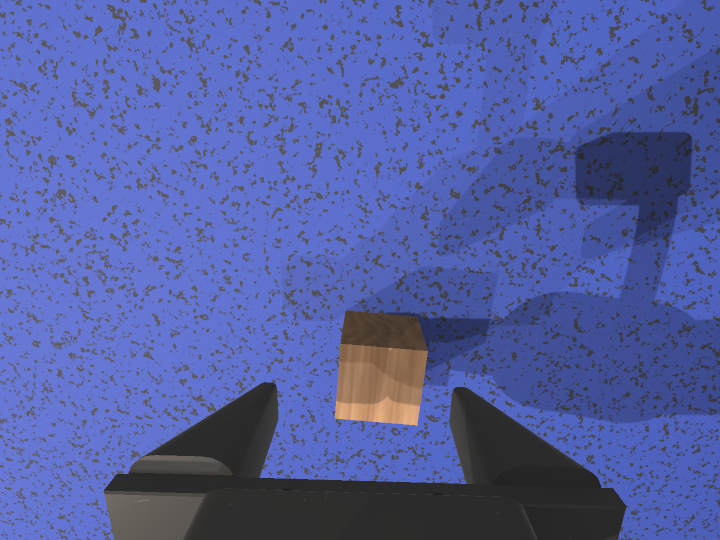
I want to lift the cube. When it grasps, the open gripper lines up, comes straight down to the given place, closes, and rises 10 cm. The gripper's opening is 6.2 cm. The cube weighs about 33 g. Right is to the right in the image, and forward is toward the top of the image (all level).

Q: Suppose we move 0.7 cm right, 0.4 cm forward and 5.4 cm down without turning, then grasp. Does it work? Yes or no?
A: Yes

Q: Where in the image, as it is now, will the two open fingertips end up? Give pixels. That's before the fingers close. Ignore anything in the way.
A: [316, 329] and [442, 332]

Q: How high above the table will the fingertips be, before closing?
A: 1.6 cm

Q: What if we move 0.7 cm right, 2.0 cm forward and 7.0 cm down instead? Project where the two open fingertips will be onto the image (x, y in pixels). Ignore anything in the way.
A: [319, 286] and [439, 289]

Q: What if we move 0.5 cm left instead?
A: [263, 402] and [435, 406]

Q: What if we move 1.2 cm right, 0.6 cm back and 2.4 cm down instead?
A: [320, 380] and [467, 383]
